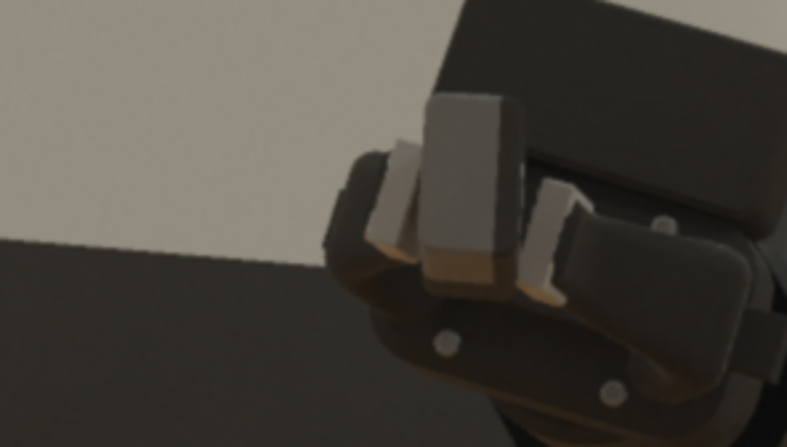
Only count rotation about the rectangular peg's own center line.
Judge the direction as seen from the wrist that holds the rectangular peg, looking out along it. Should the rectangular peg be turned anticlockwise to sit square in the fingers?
yes

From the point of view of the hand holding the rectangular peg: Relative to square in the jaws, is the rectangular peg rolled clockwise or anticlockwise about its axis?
clockwise

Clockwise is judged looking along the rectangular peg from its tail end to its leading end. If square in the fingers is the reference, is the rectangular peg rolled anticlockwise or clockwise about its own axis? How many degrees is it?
15° clockwise
